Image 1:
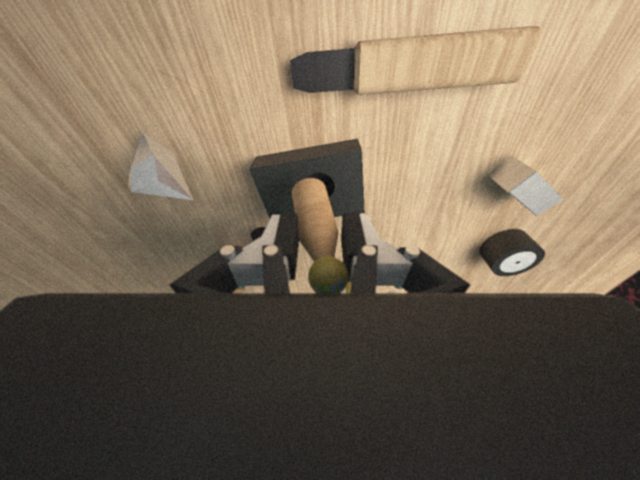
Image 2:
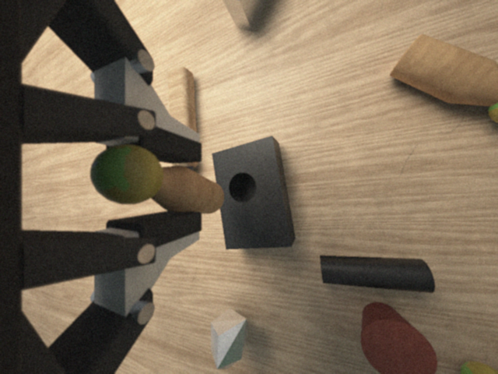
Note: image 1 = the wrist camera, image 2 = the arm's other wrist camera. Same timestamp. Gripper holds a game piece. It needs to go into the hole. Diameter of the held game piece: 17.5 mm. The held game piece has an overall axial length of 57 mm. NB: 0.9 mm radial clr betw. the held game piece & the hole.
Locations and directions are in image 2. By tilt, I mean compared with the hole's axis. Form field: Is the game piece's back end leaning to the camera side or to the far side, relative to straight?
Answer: The back end leans 11° to the camera side.

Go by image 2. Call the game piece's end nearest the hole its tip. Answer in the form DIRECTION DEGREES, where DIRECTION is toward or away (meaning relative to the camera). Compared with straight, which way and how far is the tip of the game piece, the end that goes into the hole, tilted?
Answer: away 11

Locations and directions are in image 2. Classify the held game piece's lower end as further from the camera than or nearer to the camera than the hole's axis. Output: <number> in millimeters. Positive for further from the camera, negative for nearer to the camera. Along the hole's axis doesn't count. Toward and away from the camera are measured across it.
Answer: 10.0

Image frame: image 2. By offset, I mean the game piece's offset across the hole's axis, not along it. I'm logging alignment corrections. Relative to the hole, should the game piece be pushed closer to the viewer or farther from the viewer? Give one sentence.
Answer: It should be pushed closer to the viewer.

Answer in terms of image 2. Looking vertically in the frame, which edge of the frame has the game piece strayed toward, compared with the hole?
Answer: The bottom edge

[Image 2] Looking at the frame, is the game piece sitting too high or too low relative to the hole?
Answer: Too low

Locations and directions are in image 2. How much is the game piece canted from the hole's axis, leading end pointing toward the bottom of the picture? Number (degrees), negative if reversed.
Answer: 10

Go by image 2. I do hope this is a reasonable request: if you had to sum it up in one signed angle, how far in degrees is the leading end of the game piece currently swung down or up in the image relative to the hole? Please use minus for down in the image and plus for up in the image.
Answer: -10°
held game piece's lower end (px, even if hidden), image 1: [308, 191]
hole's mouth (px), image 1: [319, 187]
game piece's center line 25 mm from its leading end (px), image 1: [317, 228]
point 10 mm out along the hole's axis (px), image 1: [319, 195]
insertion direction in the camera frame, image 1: [0.00, -0.68, 0.73]
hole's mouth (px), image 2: [242, 187]
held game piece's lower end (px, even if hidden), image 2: [209, 197]
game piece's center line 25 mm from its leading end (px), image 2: [182, 190]
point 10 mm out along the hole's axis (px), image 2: [234, 187]
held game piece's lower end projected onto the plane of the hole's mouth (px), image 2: [228, 195]
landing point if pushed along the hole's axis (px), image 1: [310, 172]

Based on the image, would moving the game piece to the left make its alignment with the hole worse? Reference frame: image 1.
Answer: Yes

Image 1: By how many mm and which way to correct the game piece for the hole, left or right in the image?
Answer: 5.9 mm right

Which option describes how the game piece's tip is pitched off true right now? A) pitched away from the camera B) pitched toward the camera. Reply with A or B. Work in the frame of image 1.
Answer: B
